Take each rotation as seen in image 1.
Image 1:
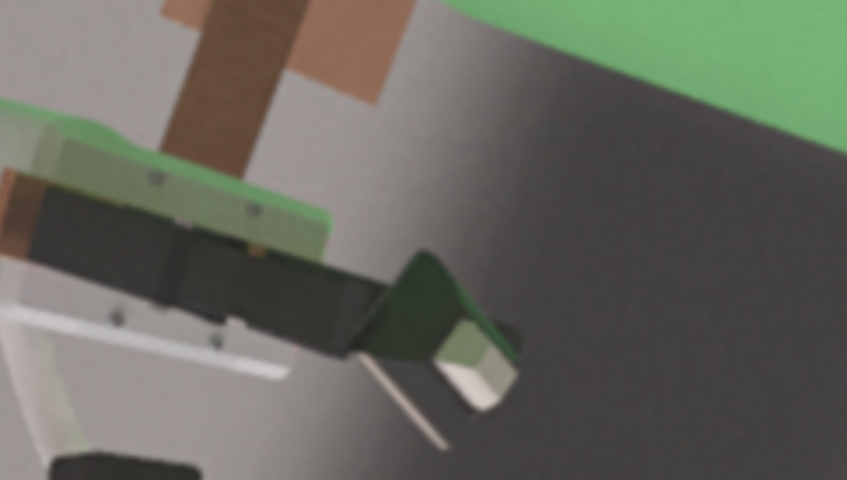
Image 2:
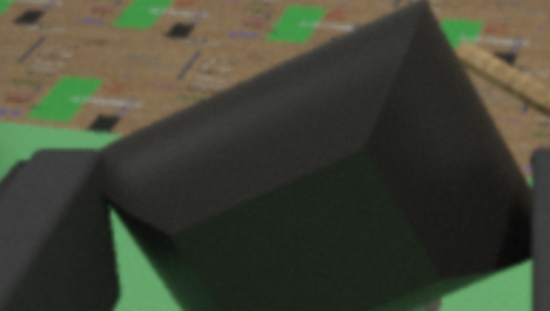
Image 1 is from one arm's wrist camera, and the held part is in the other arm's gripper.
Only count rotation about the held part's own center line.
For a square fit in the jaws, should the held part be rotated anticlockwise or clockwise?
Anticlockwise

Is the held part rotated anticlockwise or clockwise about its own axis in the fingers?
Clockwise
